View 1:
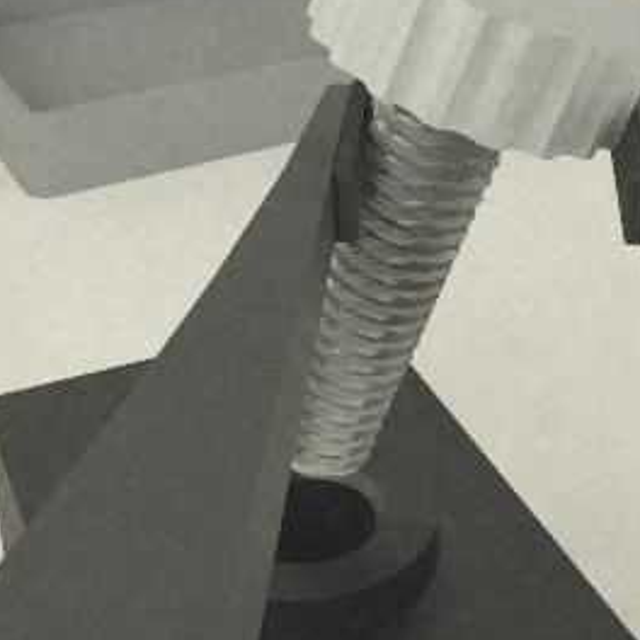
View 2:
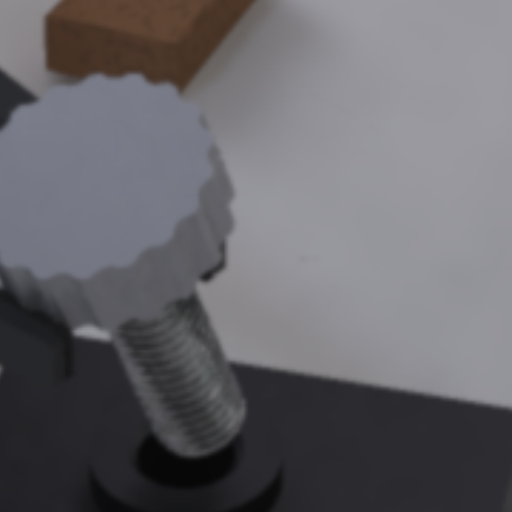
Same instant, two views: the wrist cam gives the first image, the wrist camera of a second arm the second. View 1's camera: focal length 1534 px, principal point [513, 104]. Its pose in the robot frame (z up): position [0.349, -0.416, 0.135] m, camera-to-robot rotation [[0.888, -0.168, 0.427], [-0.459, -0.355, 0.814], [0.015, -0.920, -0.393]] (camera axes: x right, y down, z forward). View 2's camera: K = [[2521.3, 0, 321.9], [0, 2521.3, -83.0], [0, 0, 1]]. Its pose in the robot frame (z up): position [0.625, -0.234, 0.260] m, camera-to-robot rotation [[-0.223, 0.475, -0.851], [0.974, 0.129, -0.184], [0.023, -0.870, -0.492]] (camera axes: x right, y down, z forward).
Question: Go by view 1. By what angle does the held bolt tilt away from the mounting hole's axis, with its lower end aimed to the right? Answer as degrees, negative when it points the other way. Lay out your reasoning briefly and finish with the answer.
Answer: Lower end at [308, 439]
30 mm back along its center line: [421, 175]
If it were straight, that would be at [296, 154]
The difference has a component of 123.7 px to the right
At about 11.42 px/mm, that's 123.7 / 11.42 = 10.8 mm
Its back end leans asin(10.8 / 30) = 21° that way, so its lower end points to the left
Answer: -21
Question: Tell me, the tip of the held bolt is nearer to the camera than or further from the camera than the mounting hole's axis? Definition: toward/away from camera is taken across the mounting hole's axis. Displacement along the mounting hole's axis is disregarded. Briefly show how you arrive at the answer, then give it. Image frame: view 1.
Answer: View 1: lower end at [308, 439], mounting hole at [308, 511]
View 2: lower end at [200, 417], mounting hole at [186, 448]
Let g be the gap along the axis, d the offset away from view 1's camera, and s the offset to the right in view 1
s ≈ 0.3 mm
In view 1 it looks 6.6 mm out along the axis: 0.79 g + 0.61 d = 6.6
In view 2 it looks 3.8 mm out along the axis: 0.75 g - 0.37 d - 0.54 s = 3.8
Solving: g = 6.5 mm, d = 2.4 mm
Answer: Further
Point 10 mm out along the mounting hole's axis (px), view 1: [304, 423]
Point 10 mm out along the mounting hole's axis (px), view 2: [186, 387]
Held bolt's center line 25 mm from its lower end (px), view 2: [149, 304]
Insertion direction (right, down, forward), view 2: [-0.02, 0.87, 0.49]
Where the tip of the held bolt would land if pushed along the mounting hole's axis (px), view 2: [200, 457]
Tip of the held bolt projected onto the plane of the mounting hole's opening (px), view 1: [311, 495]
